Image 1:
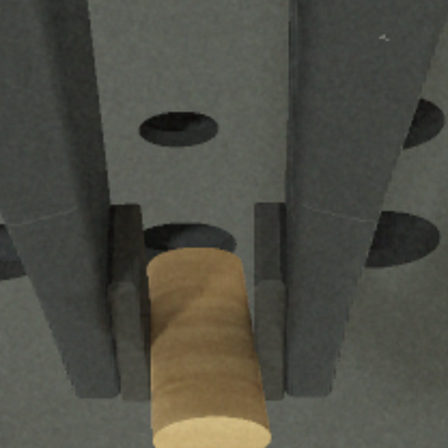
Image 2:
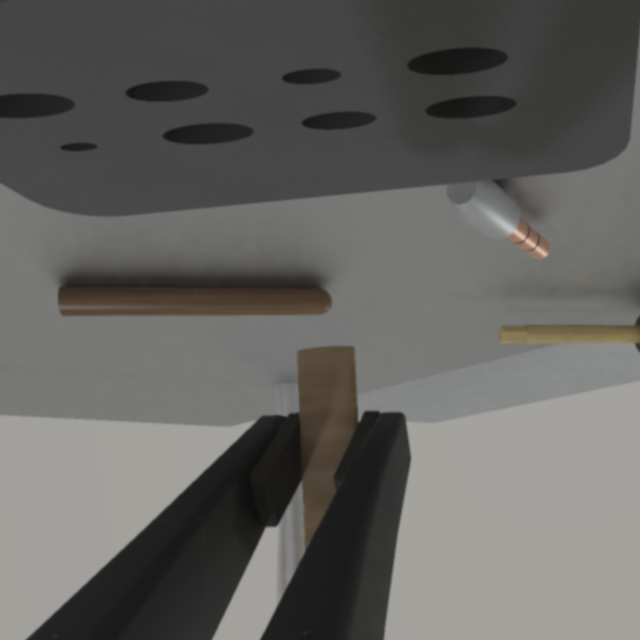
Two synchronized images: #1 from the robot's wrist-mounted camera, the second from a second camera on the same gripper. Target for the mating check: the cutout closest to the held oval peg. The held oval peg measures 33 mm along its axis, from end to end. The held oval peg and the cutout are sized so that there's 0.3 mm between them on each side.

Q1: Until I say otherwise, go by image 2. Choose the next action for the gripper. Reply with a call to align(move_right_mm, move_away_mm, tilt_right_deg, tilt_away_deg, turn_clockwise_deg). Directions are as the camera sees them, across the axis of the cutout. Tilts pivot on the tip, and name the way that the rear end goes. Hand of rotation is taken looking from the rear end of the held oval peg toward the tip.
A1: align(-0.1, 0.1, 0, 0, 0)
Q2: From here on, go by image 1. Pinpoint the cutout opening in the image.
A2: (178, 129)
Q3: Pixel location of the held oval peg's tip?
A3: (195, 265)
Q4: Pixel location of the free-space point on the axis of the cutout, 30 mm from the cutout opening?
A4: (189, 224)
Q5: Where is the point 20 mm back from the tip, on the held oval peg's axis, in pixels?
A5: (204, 363)
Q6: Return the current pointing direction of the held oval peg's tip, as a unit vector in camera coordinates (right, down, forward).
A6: [-0.02, -0.40, 0.92]
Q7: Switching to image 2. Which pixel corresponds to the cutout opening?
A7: (311, 76)
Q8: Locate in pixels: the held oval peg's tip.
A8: (325, 349)
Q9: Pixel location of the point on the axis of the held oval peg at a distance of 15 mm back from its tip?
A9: (330, 456)
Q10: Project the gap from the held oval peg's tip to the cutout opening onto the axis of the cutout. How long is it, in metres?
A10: 0.0407 m
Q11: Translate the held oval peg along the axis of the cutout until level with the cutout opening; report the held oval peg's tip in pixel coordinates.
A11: (312, 76)
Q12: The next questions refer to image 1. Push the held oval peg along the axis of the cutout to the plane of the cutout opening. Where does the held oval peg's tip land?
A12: (179, 128)
